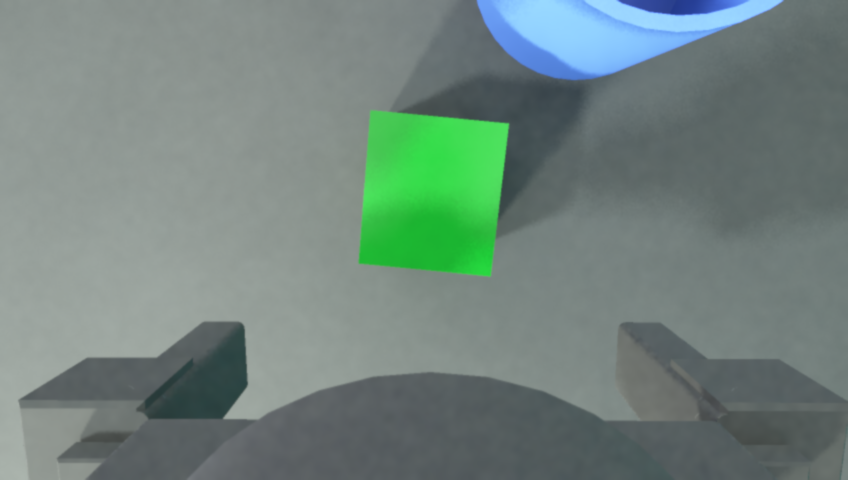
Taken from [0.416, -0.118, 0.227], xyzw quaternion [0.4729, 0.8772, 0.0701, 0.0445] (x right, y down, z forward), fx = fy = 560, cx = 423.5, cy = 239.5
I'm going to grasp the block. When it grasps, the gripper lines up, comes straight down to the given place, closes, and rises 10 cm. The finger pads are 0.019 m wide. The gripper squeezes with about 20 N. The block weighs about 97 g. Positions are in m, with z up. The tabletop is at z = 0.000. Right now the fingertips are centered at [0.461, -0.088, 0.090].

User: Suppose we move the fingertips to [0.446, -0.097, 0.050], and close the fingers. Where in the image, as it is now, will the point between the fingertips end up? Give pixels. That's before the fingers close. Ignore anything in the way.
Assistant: [432, 259]

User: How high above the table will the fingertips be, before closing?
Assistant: 0.050 m

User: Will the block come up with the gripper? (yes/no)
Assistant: yes
